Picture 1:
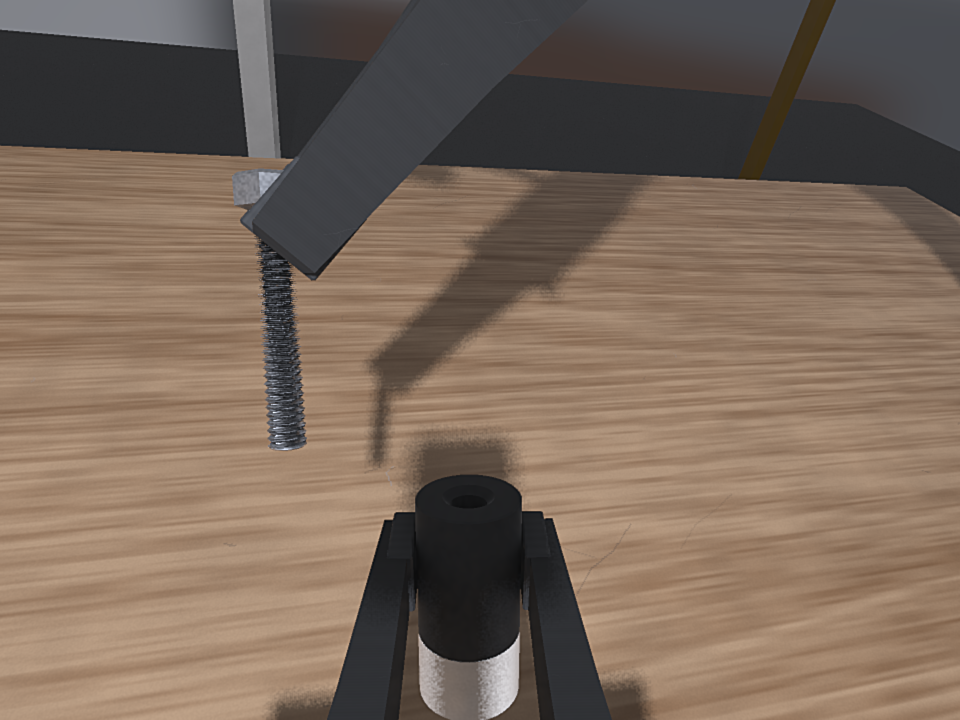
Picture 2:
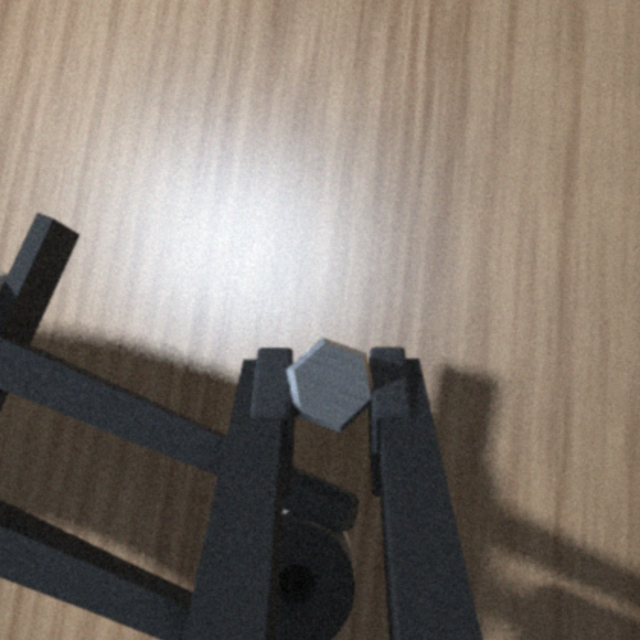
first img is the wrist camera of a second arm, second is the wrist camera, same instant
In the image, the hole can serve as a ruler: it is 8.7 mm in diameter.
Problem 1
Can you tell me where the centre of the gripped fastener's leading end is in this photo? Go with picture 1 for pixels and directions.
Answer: (288, 446)
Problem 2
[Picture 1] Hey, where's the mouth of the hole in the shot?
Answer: (468, 496)
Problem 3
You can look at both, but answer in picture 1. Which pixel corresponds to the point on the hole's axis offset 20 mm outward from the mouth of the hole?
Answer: (468, 416)
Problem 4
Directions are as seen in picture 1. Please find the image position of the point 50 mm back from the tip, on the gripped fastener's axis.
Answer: (271, 203)
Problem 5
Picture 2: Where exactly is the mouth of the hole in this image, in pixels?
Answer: (295, 587)
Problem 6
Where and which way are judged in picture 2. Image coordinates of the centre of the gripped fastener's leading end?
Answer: (302, 391)
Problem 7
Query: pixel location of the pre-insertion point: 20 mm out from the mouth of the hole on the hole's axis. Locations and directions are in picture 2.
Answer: (291, 604)
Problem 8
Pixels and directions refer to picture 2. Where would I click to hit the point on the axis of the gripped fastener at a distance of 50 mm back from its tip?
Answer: (328, 385)
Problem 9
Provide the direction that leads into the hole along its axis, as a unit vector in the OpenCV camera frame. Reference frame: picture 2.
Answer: [0.00, 0.30, 0.95]
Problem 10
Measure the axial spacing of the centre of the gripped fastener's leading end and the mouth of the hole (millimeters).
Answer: 17.7 mm
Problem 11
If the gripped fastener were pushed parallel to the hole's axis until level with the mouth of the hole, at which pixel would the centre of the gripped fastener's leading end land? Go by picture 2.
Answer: (305, 394)
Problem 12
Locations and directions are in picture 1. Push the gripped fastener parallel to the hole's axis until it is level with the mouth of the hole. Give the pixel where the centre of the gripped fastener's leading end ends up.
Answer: (293, 522)
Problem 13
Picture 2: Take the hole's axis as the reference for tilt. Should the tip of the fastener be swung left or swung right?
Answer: It should be swung right.
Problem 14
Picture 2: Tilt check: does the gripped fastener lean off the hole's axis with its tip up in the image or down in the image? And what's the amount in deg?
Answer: Up, 1°
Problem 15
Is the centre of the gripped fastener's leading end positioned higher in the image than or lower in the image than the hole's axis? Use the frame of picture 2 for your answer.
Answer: Higher
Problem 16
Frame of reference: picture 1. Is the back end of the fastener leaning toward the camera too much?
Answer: No
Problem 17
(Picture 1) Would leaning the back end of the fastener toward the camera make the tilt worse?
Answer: No
